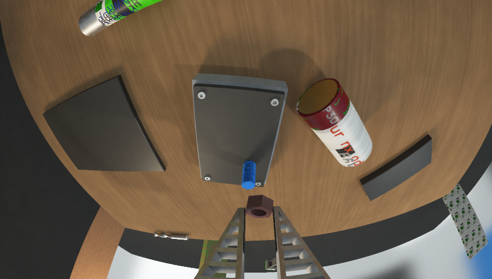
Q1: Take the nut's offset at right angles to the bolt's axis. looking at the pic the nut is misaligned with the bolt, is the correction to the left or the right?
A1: to the left

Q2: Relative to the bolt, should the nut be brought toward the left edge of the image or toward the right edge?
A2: It should be brought toward the left edge.

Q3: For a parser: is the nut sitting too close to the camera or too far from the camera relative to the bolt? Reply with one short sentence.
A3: It is too close to the camera.

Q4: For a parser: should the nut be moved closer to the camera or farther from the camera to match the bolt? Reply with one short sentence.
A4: It should be moved farther from the camera.

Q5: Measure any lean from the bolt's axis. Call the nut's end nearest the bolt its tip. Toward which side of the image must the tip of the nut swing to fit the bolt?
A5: Left

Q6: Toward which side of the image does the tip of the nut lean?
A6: Right
